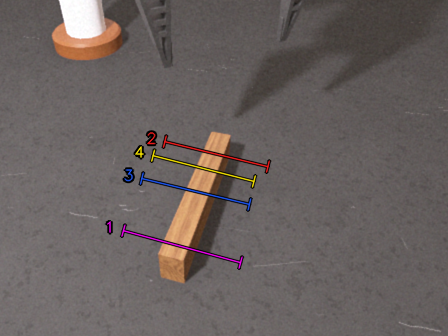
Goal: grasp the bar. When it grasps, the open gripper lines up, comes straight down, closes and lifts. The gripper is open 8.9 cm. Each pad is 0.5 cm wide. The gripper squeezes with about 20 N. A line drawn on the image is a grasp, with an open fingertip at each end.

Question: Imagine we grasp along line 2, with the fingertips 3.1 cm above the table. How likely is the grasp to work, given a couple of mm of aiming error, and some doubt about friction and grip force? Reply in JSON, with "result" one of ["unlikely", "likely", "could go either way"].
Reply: {"result": "unlikely"}
